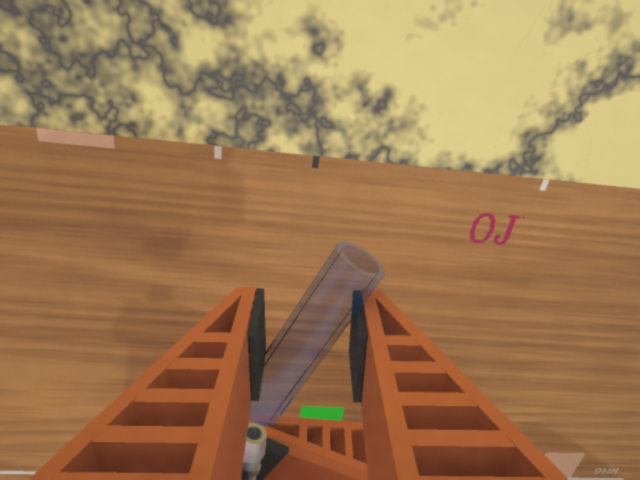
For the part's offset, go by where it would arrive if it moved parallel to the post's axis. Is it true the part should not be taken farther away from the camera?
No

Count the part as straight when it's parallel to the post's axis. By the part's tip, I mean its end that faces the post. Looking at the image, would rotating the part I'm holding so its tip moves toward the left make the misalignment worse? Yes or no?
Yes

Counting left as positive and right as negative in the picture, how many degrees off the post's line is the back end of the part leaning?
-15°

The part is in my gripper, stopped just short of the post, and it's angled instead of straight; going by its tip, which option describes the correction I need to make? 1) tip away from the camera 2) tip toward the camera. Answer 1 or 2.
1

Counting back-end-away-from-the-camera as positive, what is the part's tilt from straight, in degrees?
2 degrees

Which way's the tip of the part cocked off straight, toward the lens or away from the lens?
Toward

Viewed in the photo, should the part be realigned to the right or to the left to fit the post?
Right

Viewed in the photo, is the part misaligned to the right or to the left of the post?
Left
